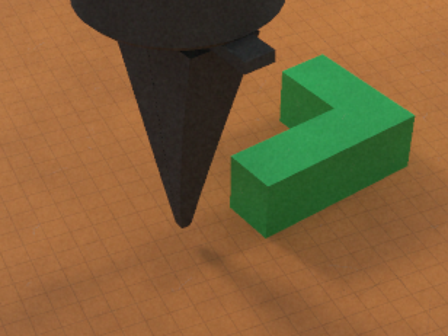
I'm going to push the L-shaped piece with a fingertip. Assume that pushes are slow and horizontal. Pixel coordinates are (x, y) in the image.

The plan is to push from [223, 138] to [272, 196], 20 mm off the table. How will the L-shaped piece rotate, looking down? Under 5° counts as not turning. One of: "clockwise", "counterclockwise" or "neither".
counterclockwise
